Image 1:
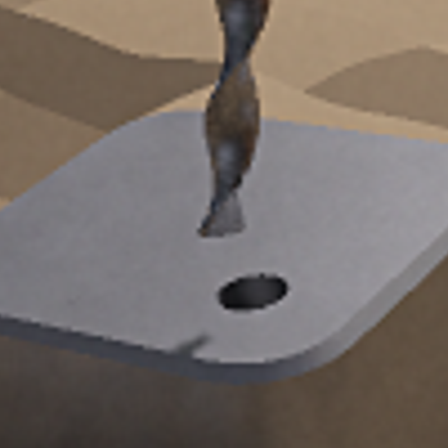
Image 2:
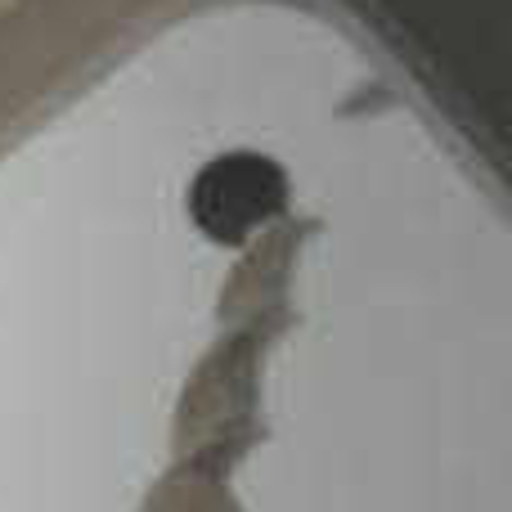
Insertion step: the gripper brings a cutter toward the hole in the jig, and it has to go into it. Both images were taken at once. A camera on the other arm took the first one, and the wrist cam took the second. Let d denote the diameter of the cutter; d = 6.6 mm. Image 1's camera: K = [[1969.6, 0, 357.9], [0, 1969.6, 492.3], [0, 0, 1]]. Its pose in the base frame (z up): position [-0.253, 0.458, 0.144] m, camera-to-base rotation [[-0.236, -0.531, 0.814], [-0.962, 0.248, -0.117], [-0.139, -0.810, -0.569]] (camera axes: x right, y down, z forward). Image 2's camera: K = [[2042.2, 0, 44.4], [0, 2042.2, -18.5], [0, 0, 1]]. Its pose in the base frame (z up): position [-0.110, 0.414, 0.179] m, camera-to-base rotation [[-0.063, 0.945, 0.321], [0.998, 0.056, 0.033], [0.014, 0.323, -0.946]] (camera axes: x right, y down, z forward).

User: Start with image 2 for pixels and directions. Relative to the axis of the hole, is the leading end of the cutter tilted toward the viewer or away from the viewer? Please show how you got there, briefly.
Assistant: Leading end at (288, 231)
30 mm back along its center line: (226, 418)
If it were straight, that would be at (349, 442)
The difference has a component of 43.8 px toward the viewer
At about 13.96 px/mm, that's 43.8 / 13.96 = 3.1 mm
Its tail end leans asin(3.1 / 30) = 6° that way, so its leading end points away from the viewer
Answer: Away
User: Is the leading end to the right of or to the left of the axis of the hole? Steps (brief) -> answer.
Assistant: Leading end at (288, 231), hole at (240, 199)
Gap along the axis ≈ 10.2 mm
Pushed straight in, it lands at (272, 176)
Its miss has a component of 36.5 px to the right
Scale that way ≈ 12.35 px/mm
Offset = 36.5 / 12.35 = 3.0 mm
Answer: Right
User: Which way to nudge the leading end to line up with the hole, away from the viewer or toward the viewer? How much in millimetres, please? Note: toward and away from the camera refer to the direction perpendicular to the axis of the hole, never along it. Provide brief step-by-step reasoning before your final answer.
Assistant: Image 2: leading end at (288, 231), hole at (240, 199)
Image 1: leading end at (222, 230), hole at (252, 292)
Let g be the gap along the axis, d the offset away from image 2's camera, and s the offset to the right in image 2
s ≈ 3.0 mm
In image 2 it looks 3.2 mm out along the axis: 0.43 g + 0.9 d - 0.02 s = 3.2
In image 1 it looks 7.8 mm out along the axis: 0.88 g + 0.43 d - 0.2 s = 7.8
Solving: g = 10.1 mm, d = -1.2 mm
Answer: Away, 1.2 mm
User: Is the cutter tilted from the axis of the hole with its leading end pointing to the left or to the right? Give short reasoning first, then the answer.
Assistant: Leading end at (288, 231)
30 mm back along its center line: (226, 418)
If it were straight, that would be at (349, 442)
The difference has a component of 112.9 px to the left
At about 16.02 px/mm, that's 112.9 / 16.02 = 7.0 mm
Its tail end leans asin(7.0 / 30) = 13° that way, so its leading end points to the right
Answer: Right
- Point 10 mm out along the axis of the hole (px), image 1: (238, 219)
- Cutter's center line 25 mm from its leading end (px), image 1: (239, 27)
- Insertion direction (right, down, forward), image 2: [-0.01, -0.32, 0.95]
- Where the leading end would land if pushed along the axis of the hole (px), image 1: (237, 305)
